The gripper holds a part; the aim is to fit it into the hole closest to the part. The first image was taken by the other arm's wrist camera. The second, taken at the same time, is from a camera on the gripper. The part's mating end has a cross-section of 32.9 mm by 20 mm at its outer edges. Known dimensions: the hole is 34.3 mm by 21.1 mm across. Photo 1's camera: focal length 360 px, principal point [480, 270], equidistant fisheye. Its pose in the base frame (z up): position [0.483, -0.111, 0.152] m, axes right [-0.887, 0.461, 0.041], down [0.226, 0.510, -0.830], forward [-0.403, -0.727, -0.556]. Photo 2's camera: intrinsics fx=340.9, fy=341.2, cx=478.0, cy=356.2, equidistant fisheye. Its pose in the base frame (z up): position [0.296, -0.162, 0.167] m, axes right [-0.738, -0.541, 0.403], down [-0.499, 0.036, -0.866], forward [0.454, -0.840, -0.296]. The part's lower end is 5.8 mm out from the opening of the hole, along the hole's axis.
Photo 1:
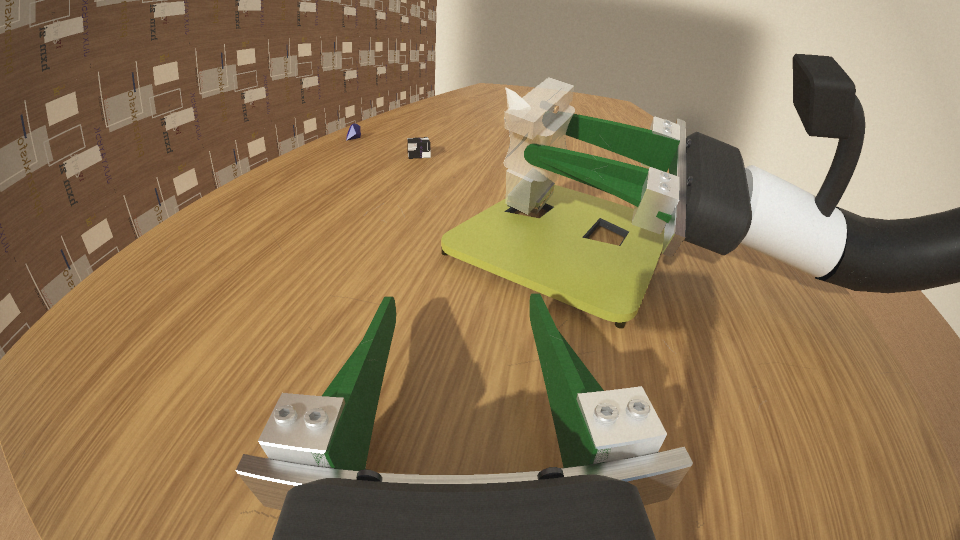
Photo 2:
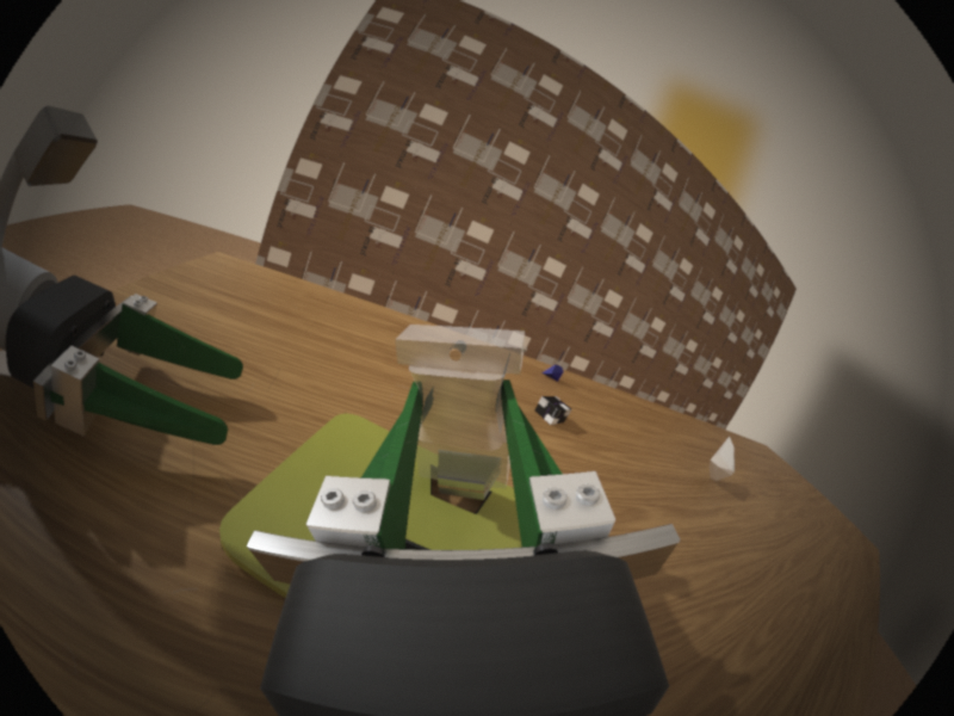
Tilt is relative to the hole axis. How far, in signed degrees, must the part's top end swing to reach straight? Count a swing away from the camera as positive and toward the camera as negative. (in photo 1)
+25°

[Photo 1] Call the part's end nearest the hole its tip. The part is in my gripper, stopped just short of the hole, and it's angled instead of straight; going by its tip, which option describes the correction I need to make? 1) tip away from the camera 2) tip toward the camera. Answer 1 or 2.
2

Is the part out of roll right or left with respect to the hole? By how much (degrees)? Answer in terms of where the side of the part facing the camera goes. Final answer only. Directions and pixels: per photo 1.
left, 1°

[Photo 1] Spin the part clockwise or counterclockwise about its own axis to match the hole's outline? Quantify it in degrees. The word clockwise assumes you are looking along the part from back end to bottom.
counterclockwise, 1°

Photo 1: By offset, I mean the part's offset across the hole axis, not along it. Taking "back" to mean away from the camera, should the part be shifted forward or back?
forward

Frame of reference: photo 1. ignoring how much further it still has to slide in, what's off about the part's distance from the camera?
it's too far
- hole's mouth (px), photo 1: [532, 207]
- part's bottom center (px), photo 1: [532, 198]
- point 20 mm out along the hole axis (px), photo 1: [535, 180]
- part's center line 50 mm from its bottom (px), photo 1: [538, 140]
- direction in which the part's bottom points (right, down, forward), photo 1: [0.04, 0.53, 0.85]
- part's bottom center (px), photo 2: [465, 483]
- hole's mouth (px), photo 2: [457, 491]
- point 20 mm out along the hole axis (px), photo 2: [473, 463]
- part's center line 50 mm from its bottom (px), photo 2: [462, 401]
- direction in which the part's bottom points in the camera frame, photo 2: [0.00, 0.90, 0.43]
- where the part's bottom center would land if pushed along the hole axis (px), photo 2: [461, 490]
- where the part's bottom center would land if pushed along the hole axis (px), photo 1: [531, 206]

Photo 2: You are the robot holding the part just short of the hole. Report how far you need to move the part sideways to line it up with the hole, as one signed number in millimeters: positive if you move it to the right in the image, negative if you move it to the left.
-1.6 mm

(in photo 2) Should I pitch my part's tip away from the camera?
No.

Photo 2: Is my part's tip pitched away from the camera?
Yes.
